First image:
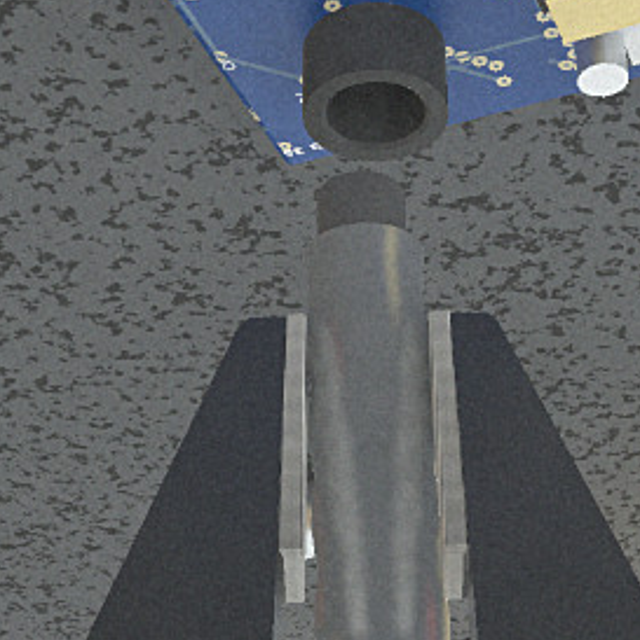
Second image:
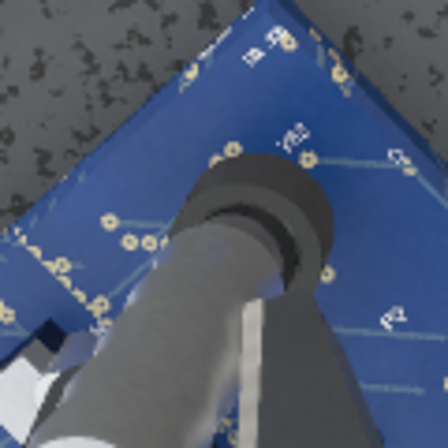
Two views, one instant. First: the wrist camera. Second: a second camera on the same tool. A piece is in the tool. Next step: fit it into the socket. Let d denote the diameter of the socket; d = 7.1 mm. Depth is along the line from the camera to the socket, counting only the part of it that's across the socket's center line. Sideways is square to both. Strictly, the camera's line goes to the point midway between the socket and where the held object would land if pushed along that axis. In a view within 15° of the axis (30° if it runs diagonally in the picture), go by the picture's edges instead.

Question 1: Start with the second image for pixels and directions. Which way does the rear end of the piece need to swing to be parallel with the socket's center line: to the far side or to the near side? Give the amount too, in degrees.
far side, 0.2 degrees
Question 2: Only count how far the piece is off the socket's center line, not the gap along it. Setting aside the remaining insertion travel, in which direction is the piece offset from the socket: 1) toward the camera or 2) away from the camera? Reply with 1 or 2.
1
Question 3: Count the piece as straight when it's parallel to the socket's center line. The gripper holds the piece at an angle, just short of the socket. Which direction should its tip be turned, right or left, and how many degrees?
Left, 2.3 degrees
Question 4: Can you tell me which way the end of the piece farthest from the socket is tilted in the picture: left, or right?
Left
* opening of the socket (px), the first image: (375,117)
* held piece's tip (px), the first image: (360,194)
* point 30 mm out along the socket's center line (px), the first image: (385,498)
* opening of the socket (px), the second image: (243,258)
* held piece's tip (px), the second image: (234,259)
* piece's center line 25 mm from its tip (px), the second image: (135,425)
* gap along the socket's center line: 5 mm
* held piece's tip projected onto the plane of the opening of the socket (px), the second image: (249,227)
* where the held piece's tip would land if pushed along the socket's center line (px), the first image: (359,133)
